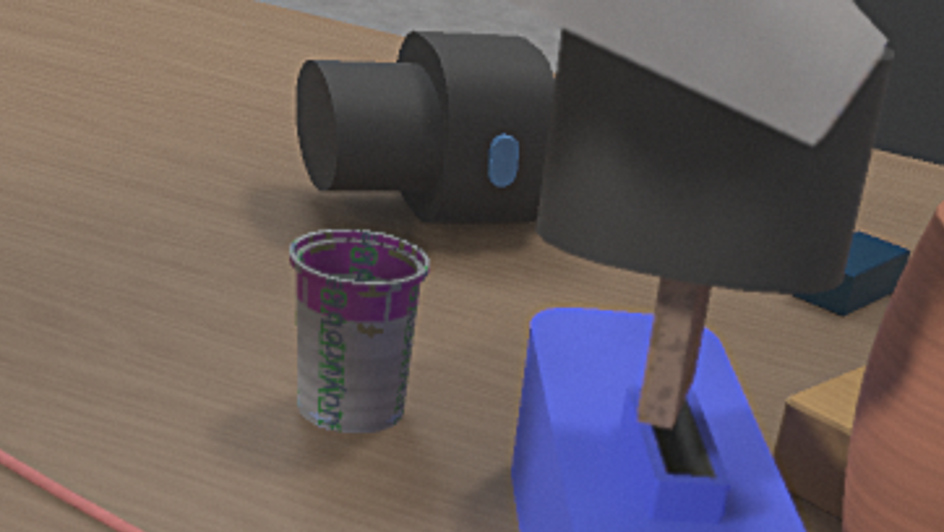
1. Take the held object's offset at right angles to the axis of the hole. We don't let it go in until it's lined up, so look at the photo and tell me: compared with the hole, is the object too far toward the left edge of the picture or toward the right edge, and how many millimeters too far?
Toward the left edge, 3 mm

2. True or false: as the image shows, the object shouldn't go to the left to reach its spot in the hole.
True

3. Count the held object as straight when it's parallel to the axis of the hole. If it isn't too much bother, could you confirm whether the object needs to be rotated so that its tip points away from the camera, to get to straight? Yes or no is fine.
Yes

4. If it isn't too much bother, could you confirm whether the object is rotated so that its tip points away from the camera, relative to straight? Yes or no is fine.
No
